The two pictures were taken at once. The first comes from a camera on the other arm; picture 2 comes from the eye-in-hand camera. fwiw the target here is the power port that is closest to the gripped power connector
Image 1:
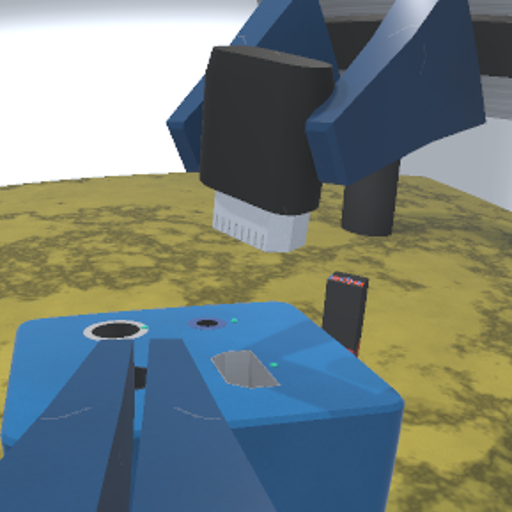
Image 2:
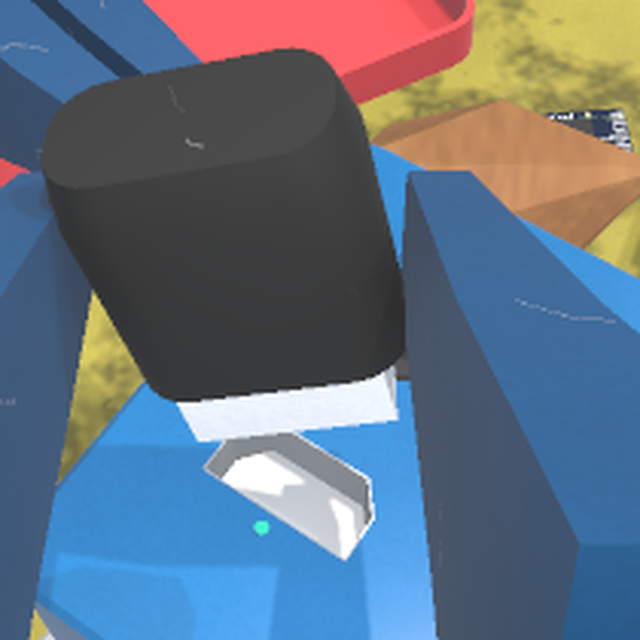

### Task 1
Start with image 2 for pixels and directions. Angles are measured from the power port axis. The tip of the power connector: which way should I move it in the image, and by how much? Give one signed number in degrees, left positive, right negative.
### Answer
14°
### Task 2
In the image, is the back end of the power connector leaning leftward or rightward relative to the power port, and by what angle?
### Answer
Leftward, 14°
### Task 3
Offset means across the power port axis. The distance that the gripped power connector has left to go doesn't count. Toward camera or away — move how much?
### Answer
3 mm away from the camera.
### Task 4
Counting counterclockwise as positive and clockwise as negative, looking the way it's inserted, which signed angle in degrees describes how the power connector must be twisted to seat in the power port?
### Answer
-34°
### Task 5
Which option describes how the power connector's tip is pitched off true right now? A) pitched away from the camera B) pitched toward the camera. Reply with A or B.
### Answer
B
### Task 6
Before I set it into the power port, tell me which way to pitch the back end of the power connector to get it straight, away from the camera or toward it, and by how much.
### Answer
Toward the camera by 8°
